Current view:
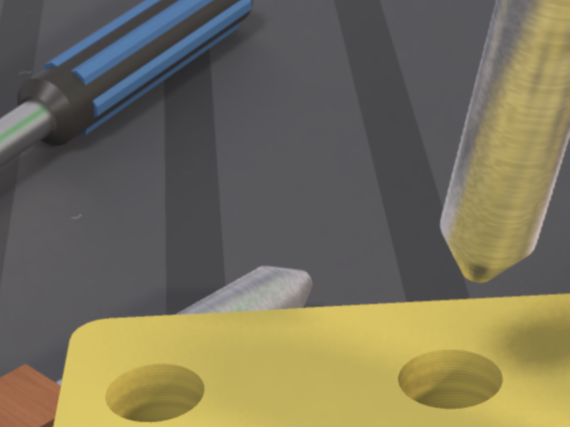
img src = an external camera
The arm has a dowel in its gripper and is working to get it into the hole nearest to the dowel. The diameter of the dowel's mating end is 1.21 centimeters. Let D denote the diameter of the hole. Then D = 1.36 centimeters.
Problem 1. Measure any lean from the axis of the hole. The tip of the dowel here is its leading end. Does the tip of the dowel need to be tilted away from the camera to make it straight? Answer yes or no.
no
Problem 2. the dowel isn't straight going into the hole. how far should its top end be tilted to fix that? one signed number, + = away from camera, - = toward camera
+11°
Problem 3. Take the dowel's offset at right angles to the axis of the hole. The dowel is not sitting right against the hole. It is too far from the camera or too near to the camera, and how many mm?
Too far from the camera, by 1 mm.
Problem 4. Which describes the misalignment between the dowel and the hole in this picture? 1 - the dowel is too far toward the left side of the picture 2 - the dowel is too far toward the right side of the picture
2
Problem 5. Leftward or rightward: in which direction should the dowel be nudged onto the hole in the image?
Leftward
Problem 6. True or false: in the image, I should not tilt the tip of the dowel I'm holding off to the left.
True
